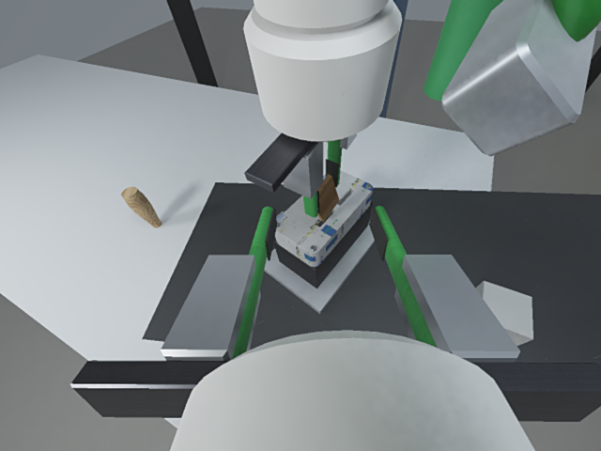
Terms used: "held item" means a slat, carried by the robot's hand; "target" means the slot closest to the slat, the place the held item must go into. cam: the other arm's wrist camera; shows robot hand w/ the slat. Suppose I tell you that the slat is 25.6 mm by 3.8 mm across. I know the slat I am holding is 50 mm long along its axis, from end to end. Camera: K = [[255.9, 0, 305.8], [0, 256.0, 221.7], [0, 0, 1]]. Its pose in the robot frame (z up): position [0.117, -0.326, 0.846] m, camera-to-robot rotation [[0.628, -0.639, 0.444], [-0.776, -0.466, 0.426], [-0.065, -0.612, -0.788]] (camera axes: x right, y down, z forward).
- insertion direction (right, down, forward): [0.07, 0.61, 0.79]
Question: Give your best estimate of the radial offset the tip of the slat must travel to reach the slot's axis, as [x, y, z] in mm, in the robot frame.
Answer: [-0.3, 4.4, 0.0]
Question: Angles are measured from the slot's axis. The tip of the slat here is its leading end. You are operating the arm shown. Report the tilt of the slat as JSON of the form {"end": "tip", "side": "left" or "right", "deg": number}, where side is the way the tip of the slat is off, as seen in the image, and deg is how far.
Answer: {"end": "tip", "side": "right", "deg": 9}
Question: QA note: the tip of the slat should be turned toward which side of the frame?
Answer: Left
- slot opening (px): (326, 217)
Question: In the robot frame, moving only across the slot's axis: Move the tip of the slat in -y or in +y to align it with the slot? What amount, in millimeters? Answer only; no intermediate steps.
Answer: +y, 4 mm
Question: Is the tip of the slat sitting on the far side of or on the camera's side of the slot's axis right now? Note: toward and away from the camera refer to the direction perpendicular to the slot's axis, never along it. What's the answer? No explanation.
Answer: camera's side
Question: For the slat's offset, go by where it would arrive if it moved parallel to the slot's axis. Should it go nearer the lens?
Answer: No
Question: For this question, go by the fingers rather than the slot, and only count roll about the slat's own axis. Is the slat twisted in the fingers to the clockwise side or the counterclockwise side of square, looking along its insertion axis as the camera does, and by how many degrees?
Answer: the clockwise side, 8 degrees
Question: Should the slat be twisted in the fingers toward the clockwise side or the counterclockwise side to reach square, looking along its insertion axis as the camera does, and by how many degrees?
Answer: the counterclockwise side, 8 degrees
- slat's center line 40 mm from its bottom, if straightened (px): (330, 178)
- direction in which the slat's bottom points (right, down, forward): [0.24, 0.30, 0.92]
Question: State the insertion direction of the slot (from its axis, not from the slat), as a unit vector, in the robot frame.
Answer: [0.00, 0.00, -1.00]
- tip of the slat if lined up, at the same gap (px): (326, 208)
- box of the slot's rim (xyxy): [316, 208, 335, 227]
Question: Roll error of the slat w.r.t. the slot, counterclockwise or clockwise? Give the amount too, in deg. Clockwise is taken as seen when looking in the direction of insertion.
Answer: clockwise, 2°
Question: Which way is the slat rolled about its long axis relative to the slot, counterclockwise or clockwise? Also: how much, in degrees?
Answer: clockwise, 2°
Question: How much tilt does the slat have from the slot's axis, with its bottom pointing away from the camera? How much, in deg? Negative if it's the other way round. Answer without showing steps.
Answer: +20
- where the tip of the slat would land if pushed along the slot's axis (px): (330, 219)
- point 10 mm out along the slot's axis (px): (326, 211)
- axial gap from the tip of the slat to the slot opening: 14 mm
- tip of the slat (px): (330, 210)
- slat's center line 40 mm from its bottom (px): (322, 192)
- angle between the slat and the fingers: 17°
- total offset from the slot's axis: 4 mm
